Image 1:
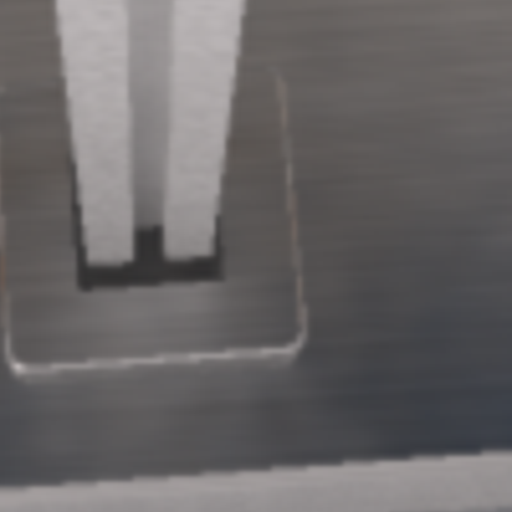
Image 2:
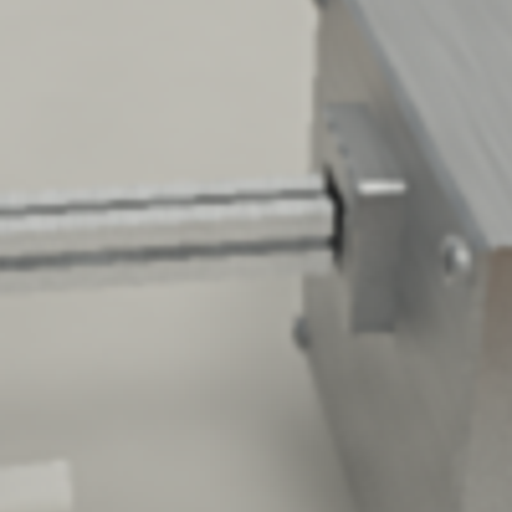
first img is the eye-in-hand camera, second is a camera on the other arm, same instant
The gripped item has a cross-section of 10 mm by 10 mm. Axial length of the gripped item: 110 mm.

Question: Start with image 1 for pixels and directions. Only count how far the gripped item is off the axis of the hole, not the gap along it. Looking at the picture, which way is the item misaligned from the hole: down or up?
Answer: Up
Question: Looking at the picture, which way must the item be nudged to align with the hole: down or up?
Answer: Down
